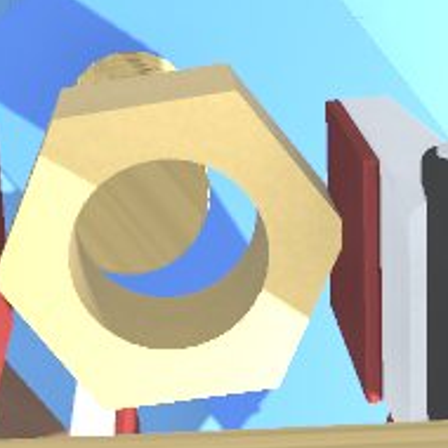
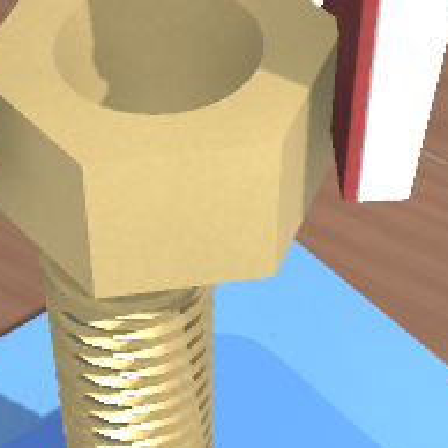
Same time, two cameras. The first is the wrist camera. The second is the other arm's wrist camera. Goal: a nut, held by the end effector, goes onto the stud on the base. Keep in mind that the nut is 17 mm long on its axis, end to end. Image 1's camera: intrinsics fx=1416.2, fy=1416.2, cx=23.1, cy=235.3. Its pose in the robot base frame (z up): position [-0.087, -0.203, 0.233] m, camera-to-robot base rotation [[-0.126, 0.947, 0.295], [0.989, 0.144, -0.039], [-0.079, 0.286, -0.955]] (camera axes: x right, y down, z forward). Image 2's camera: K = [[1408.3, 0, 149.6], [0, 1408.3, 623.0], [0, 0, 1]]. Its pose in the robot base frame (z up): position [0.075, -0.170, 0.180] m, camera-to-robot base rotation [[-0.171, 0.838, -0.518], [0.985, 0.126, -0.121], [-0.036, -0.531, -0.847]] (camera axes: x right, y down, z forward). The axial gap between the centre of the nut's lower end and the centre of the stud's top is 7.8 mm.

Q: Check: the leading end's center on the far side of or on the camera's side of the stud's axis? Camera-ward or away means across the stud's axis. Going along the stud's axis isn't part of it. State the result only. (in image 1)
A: camera's side
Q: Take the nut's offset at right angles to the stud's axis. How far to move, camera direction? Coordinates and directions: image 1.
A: 0.7 mm away from the camera.
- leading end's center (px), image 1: (165, 211)
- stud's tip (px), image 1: (127, 200)
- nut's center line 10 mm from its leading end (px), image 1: (166, 236)
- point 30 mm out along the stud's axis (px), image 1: (125, 279)
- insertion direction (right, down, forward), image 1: [0.08, -0.29, 0.95]
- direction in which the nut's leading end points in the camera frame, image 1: [0.08, -0.29, 0.95]
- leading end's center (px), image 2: (163, 184)
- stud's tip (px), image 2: (126, 244)
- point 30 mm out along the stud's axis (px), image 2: (110, 3)
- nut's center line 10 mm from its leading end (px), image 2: (160, 106)
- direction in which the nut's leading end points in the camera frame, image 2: [0.04, 0.53, 0.85]
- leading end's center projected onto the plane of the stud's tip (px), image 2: (165, 239)
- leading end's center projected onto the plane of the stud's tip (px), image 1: (164, 194)
